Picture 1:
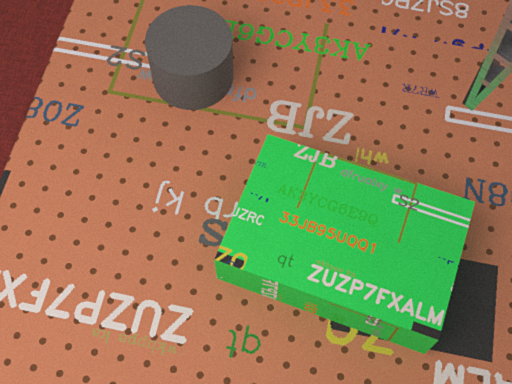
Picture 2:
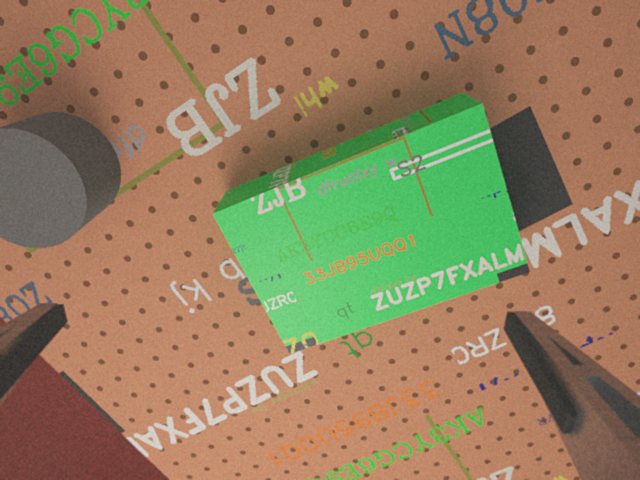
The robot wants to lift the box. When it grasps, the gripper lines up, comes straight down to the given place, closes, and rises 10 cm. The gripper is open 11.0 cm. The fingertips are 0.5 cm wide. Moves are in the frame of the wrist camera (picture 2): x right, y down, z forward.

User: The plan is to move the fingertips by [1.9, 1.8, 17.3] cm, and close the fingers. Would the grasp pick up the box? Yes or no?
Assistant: No

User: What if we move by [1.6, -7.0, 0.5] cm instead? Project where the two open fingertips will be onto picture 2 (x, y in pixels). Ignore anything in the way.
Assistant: [137, 40] and [559, 45]

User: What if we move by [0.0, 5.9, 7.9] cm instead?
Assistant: [165, 425] and [431, 431]
